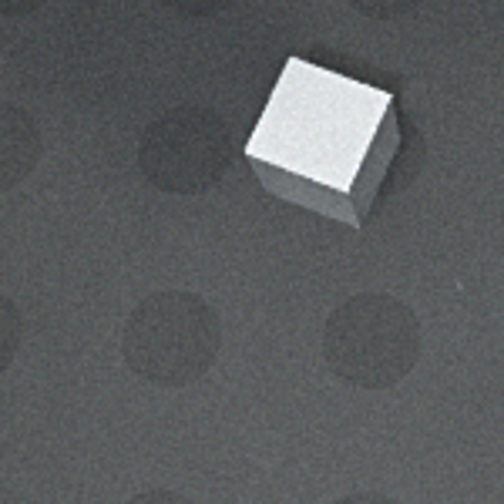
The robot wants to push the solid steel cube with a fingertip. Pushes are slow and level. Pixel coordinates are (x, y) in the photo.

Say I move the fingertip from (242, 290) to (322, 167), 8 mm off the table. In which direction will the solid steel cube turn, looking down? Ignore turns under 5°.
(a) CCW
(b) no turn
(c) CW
b
